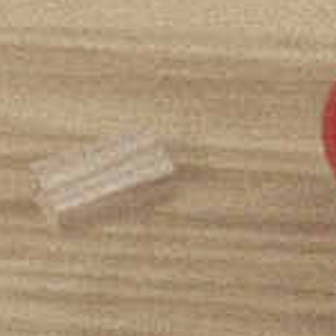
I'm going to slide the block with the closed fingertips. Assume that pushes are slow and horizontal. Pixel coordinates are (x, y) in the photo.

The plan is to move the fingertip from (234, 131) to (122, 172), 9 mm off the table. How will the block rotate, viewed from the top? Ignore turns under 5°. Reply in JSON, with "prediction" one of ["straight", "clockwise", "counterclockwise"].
{"prediction": "straight"}

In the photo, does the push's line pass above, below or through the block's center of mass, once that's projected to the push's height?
Through it

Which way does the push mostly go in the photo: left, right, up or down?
left
